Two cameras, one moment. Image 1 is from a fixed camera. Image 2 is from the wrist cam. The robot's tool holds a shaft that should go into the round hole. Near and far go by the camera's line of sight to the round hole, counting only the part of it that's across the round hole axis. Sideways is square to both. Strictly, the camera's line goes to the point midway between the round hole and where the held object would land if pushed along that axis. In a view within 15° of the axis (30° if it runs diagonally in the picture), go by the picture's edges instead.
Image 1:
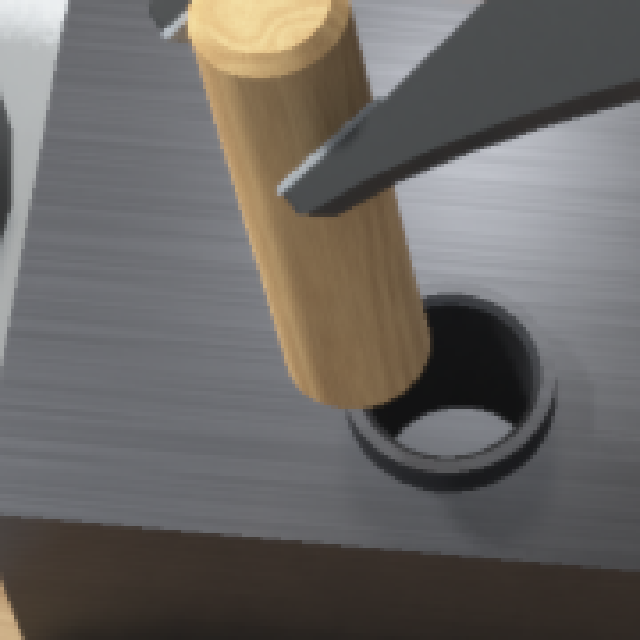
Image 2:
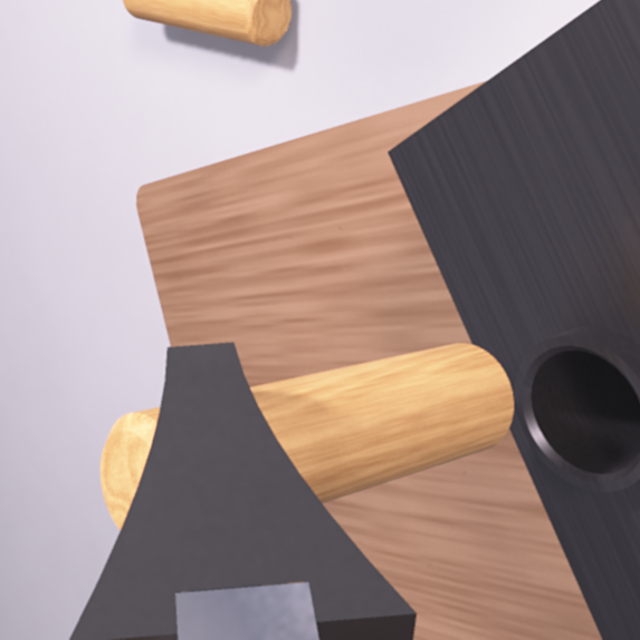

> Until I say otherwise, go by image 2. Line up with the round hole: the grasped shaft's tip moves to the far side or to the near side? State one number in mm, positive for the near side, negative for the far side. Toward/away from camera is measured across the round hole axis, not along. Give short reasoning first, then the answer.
Image 2: leading end at (473, 395), round hole at (581, 414)
Image 1: leading end at (360, 357), round hole at (448, 376)
Let g be the gap along the axis, d the offset away from image 2's camera, and s the offset downward in image 2
s ≈ -11.1 mm
In image 2 it looks 14.4 mm out along the axis: 0.66 g + 0.75 d + 0.03 s = 14.4
In image 1 it looks 3.7 mm out along the axis: 0.44 g - 0.89 d - 0.1 s = 3.7
Solving: g = 16.4 mm, d = 5.2 mm
Answer: +5.2

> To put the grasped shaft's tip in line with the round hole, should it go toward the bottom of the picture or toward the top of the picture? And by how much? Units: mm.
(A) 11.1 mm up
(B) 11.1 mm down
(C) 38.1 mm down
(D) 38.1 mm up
B

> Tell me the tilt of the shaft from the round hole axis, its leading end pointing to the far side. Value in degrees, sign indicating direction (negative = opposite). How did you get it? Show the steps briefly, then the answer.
If it were straight, the shaft would be seen about 46° from end-on
It's seen about 38° from end-on
Its tail end leans 46 - 38 = 8° to the near side, so its leading end points to the far side
Answer: +8
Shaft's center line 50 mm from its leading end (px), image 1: (299, 128)
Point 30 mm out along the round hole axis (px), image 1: (438, 275)
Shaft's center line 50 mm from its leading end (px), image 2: (266, 451)
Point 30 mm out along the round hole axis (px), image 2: (470, 469)
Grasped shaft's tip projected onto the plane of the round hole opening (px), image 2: (531, 369)
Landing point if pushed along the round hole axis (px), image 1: (367, 410)

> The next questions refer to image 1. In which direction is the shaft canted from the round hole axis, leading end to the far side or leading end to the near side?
Near side

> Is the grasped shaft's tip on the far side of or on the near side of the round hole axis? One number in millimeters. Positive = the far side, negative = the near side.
-3.7

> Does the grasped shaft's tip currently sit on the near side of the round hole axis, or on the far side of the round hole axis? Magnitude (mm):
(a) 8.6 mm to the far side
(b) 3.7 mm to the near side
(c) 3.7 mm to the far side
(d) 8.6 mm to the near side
b
